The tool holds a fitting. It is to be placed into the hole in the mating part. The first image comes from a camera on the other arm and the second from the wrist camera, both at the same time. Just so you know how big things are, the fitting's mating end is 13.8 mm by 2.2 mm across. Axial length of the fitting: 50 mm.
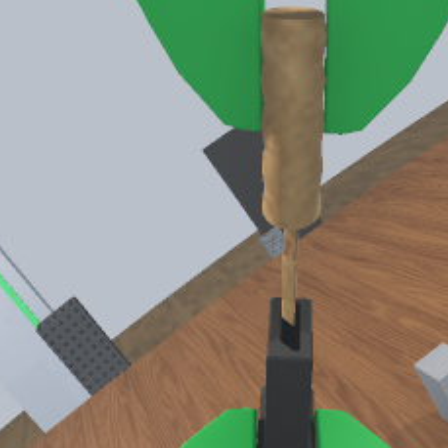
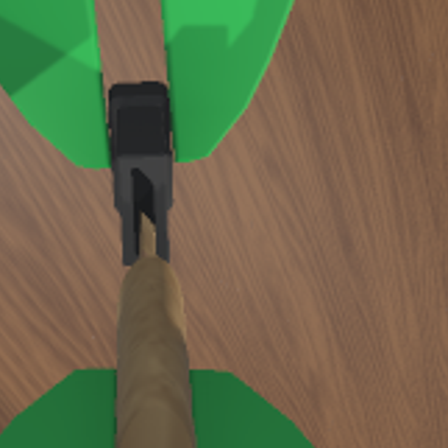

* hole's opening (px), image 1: [290, 325]
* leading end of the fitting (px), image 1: [289, 304]
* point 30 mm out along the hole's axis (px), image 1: [295, 151]
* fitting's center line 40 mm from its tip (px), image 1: [293, 74]
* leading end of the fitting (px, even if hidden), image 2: [147, 250]
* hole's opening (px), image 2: [144, 212]
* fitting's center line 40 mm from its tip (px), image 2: [154, 415]
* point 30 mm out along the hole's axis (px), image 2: [148, 323]
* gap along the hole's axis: 0.2 mm
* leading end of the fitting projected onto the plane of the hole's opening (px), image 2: [147, 249]
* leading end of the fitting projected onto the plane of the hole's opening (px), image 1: [289, 305]
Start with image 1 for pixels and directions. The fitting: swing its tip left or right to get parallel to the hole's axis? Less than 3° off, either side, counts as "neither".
neither
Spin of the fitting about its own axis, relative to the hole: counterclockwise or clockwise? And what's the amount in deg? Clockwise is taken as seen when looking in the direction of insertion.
clockwise, 2°
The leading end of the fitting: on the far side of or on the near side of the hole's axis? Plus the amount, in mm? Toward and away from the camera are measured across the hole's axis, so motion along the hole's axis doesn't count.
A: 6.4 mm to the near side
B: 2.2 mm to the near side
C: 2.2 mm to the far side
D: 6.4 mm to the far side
D
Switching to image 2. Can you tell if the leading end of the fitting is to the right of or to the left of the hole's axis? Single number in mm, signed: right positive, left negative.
0.3
